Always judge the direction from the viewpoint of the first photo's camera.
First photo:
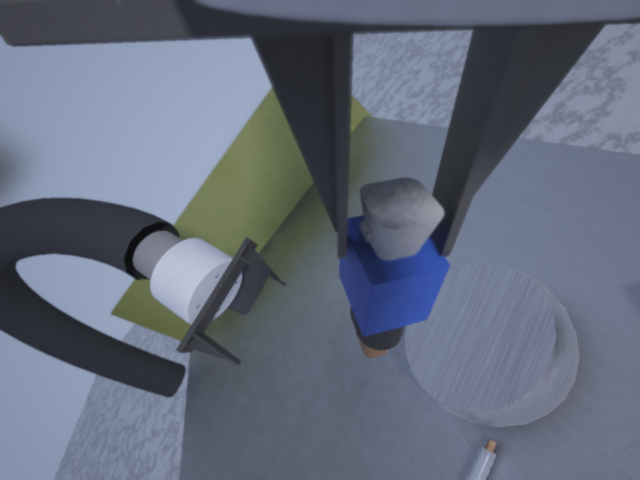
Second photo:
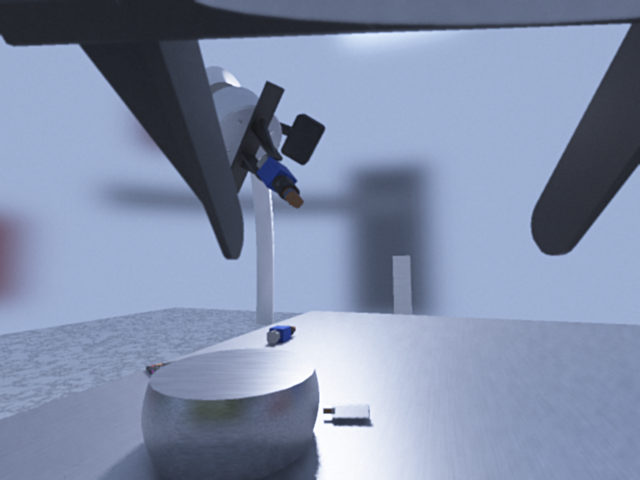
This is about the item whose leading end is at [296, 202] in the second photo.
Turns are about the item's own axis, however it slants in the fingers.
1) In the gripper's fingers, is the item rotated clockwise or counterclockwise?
Counterclockwise
